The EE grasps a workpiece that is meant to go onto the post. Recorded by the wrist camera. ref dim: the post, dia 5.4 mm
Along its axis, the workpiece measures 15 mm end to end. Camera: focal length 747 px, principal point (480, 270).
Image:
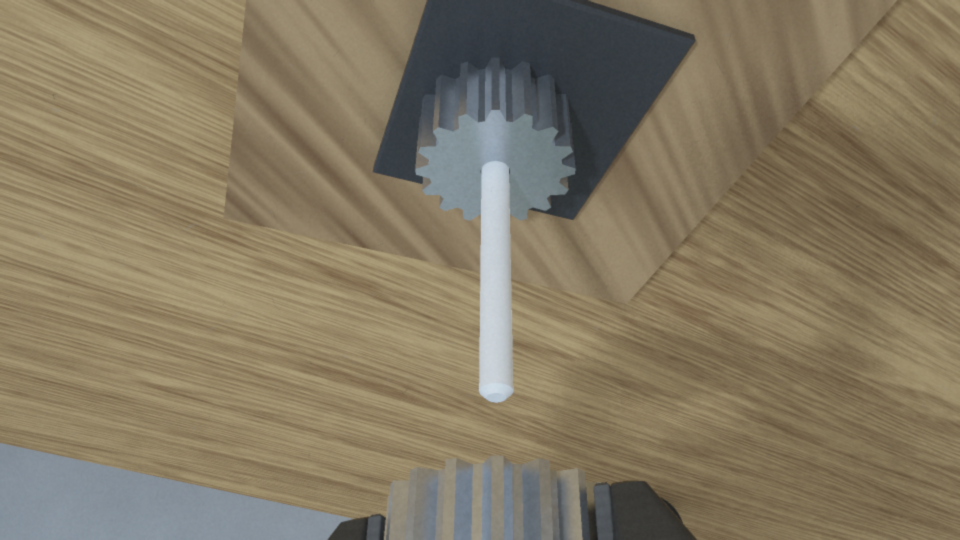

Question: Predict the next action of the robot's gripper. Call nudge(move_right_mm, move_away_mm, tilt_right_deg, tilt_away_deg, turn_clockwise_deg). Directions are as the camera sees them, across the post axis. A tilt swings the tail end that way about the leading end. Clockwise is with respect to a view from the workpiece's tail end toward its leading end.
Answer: nudge(0.0, -0.1, 0, 0, 0)
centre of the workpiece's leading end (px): (496, 498)
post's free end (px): (496, 397)
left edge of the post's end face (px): (486, 397)
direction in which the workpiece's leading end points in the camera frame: [0.01, -0.80, 0.60]
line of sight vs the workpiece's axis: 70°
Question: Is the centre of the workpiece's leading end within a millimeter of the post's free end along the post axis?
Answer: no
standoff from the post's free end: 16.2 mm
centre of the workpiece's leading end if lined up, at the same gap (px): (496, 498)
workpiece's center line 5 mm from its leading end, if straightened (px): (497, 533)
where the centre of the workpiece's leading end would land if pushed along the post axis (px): (496, 397)
